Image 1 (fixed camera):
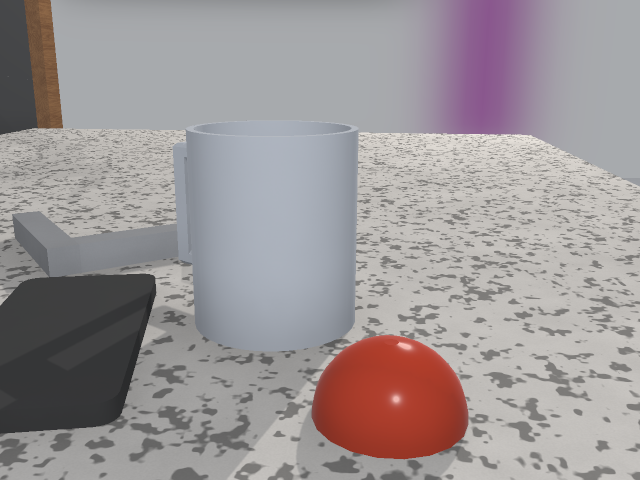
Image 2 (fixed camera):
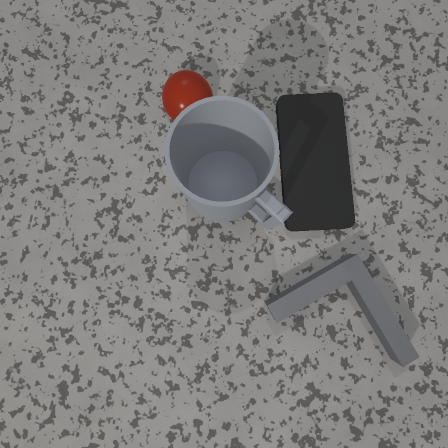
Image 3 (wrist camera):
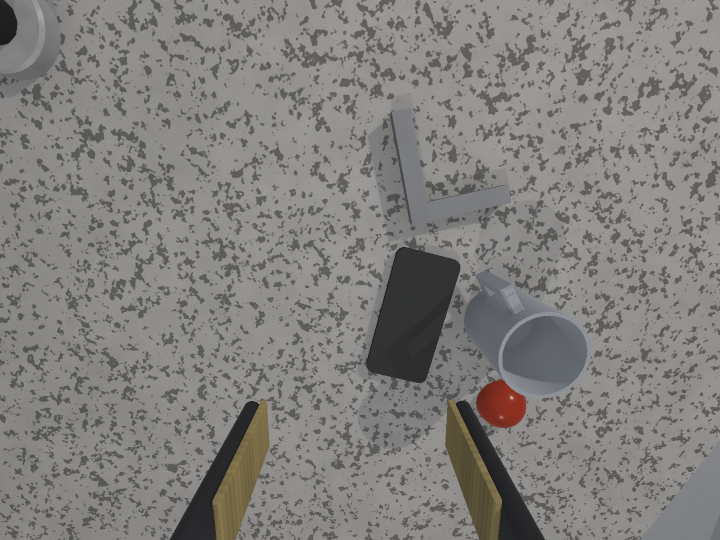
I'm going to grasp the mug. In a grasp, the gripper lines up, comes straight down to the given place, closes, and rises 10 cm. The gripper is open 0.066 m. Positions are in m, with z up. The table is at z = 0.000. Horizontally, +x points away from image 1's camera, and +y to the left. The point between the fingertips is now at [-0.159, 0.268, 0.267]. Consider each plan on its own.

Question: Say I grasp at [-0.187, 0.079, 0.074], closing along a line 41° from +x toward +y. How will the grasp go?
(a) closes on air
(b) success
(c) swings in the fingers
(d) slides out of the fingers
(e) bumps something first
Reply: b

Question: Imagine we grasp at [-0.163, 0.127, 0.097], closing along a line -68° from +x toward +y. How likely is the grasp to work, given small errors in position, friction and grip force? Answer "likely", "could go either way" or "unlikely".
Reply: could go either way

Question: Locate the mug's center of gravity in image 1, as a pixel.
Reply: [265, 238]

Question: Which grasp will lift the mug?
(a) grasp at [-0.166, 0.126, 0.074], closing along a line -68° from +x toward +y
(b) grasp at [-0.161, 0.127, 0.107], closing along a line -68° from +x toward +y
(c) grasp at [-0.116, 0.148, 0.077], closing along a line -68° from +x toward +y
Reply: (a)

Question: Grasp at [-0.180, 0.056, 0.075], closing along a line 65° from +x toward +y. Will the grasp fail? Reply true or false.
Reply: false

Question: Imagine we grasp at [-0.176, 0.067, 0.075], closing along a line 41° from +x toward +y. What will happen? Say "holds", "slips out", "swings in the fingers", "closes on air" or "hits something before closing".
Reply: holds
